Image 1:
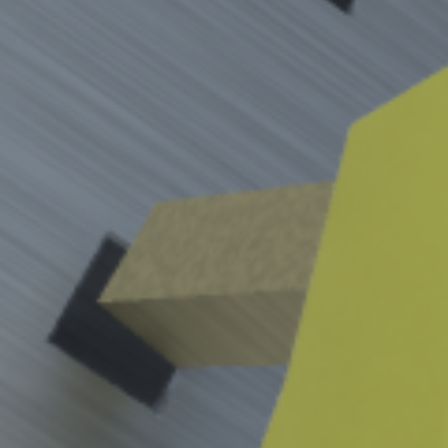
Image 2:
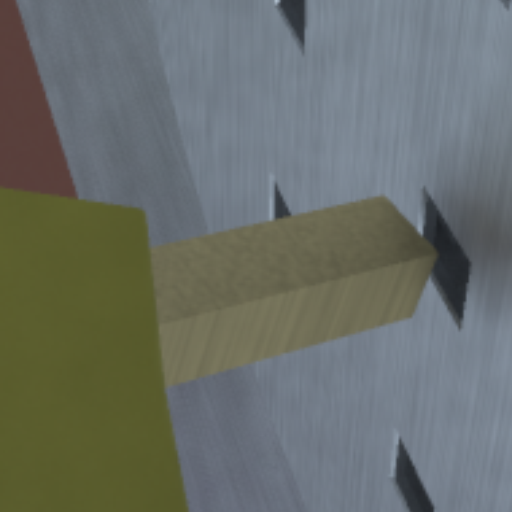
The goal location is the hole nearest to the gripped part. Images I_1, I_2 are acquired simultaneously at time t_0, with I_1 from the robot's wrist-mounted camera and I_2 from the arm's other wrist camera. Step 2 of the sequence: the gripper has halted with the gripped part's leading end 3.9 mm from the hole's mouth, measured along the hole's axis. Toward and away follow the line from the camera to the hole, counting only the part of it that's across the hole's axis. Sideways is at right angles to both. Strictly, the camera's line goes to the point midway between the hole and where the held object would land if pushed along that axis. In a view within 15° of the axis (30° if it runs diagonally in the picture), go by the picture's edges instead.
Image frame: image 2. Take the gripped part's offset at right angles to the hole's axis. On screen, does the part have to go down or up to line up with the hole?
Down
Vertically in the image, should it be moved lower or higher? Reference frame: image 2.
Lower
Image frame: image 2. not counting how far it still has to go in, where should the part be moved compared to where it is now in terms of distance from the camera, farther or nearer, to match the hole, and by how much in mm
nearer, 0.8 mm
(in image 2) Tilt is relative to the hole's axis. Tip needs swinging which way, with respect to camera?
Toward the camera.
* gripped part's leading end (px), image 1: (166, 283)
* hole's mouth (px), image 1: (134, 320)
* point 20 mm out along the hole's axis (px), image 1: (265, 206)
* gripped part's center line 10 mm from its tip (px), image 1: (247, 277)
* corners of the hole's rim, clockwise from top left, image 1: (110, 235), (210, 302), (158, 409), (52, 339)
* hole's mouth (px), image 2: (441, 257)
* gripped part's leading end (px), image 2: (398, 255)
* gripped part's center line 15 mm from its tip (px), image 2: (274, 287)
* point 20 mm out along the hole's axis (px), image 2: (245, 307)
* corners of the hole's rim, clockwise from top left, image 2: (424, 189), (468, 263), (459, 326), (417, 252)
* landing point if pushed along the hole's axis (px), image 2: (435, 246)
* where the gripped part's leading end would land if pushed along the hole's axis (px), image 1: (142, 304)
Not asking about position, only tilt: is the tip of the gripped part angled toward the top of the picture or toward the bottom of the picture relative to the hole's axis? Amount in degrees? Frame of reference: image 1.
20° up
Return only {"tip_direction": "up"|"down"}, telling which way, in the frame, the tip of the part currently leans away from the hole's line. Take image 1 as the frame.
{"tip_direction": "up"}
